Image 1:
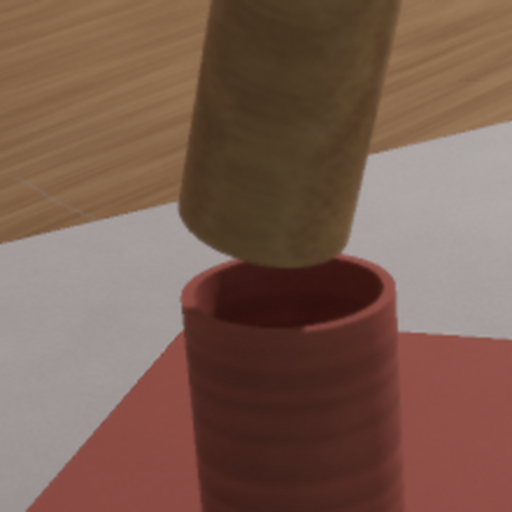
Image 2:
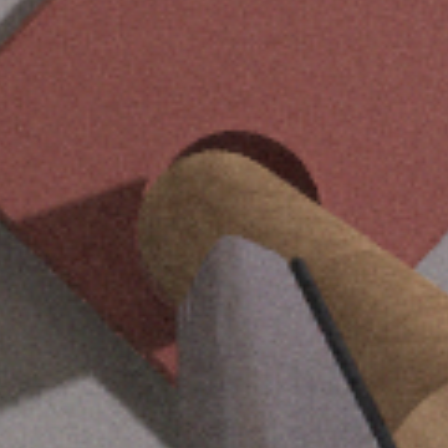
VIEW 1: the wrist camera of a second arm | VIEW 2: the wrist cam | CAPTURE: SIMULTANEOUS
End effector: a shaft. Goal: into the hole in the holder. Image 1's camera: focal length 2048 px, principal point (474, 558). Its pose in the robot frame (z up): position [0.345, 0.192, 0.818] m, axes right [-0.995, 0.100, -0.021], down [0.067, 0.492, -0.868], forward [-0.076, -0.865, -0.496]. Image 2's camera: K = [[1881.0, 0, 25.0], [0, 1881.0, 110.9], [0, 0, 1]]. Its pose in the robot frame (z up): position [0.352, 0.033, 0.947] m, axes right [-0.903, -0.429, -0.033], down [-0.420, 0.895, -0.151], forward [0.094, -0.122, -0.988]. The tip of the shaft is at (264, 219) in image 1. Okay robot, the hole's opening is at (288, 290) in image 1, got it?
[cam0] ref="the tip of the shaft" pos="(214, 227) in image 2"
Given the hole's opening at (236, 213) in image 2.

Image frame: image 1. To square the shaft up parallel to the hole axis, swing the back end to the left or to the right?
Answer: left
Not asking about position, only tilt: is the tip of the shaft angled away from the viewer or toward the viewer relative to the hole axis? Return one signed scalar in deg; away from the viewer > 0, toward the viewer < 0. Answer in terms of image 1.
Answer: 11
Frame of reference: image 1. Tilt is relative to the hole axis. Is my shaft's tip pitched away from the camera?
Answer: Yes.
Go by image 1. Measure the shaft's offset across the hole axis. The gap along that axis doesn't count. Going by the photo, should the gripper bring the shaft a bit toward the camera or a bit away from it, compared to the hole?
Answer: A bit away from the camera, 3.3 mm.
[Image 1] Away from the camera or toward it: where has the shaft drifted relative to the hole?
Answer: Toward it
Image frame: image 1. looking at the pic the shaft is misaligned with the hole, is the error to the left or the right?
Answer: to the left
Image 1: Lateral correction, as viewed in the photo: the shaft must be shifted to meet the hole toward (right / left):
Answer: Right
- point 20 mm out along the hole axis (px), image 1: (274, 84)
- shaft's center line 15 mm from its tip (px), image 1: (292, 72)
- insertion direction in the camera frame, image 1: [0.02, 0.87, 0.50]
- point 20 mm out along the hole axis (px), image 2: (252, 193)
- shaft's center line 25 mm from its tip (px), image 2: (268, 277)
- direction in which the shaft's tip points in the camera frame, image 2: [-0.09, -0.12, 0.99]
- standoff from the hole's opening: 8.5 mm
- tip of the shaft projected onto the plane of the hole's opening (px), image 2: (209, 234)
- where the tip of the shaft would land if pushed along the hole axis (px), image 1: (270, 304)
